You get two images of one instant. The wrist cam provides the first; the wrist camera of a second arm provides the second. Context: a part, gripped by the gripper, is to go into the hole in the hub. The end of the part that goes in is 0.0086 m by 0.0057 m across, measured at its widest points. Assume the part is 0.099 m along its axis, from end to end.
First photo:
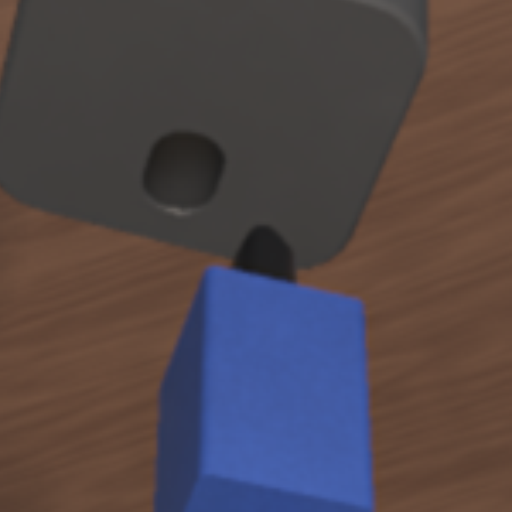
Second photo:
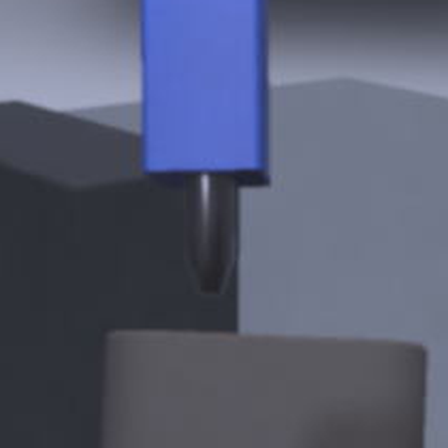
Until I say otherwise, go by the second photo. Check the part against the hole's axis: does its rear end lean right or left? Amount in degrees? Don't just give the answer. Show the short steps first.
Tip at (210, 294)
30 mm back along its center line: (207, 49)
If it were straight, that would be at (220, 53)
The difference has a component of 12.9 px left
At about 8.12 px/mm, that's 12.9 / 8.12 = 1.6 mm
Its rear end leans asin(1.6 / 30) = 3° that way, so its tip points right
So: left, 3°
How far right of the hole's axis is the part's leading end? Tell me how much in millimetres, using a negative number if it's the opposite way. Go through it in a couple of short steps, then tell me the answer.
Tip at (210, 294), hole at (272, 351)
Gap along the axis ≈ 6.7 mm
Pushed straight in, it lands at (208, 348)
Its miss has a component of 63.7 px left
Scale that way ≈ 8.13 px/mm
Offset = 63.7 / 8.13 = 7.8 mm
So: -7.8
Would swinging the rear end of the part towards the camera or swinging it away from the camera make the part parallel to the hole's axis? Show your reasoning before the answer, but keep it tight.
Tip at (210, 294)
30 mm back along its center line: (207, 49)
If it were straight, that would be at (220, 53)
The difference has a component of 3.8 px towards the camera
At about 2.36 px/mm, that's 3.8 / 2.36 = 1.6 mm
Its rear end leans asin(1.6 / 30) = 3° that way, so its tip points away from the camera
So: away
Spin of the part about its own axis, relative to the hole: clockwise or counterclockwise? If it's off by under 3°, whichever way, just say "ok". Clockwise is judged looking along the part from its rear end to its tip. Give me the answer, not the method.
ok
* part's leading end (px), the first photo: (260, 242)
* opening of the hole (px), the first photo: (183, 172)
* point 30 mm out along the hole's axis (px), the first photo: (151, 410)
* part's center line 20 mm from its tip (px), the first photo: (260, 395)
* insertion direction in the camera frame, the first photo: [0.04, -0.72, 0.69]
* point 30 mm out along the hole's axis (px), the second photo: (281, 109)
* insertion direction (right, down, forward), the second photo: [-0.04, 1.00, -0.03]
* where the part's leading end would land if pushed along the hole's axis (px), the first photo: (264, 193)
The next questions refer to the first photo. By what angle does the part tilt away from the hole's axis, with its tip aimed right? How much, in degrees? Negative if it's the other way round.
-3
